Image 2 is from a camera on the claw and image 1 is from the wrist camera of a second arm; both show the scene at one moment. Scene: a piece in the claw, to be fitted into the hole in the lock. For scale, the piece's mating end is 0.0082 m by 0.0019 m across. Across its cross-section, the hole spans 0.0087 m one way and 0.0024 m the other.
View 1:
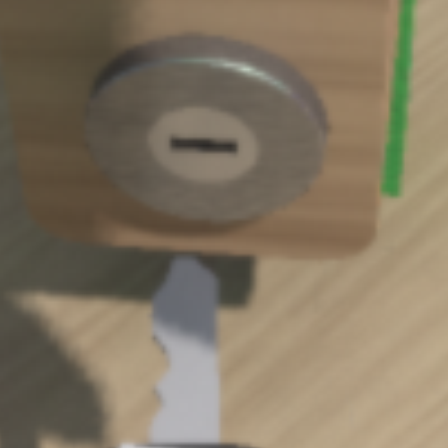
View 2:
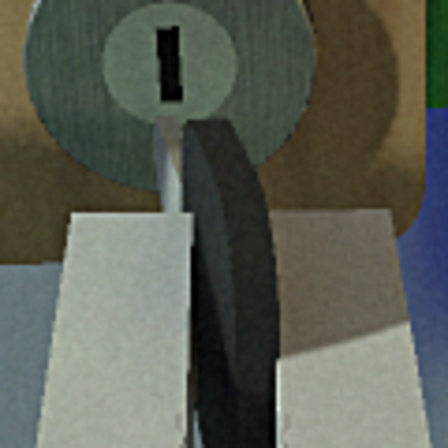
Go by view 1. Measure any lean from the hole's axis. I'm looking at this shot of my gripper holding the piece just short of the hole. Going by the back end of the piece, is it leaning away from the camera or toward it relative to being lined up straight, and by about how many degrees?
Away from the camera, 8°

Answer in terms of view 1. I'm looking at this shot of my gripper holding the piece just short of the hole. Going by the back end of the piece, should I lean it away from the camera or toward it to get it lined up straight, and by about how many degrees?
Toward the camera, 8°

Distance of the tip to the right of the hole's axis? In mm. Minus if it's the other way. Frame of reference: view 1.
0.2

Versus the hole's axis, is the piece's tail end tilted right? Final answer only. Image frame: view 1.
yes

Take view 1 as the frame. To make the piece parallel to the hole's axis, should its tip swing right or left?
right
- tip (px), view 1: x=183, y=261
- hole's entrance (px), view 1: x=203, y=145
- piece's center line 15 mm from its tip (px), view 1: x=184, y=371
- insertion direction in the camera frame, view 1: [0.18, -0.81, 0.56]
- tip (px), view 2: x=163, y=146
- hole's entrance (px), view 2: x=169, y=65
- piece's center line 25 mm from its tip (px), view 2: x=200, y=249
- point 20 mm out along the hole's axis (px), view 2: x=162, y=152
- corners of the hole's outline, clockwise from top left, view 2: x=155, y=27, x=178, y=26, x=183, y=101, x=160, y=102
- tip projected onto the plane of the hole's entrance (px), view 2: x=169, y=63
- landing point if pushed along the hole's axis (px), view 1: x=204, y=145
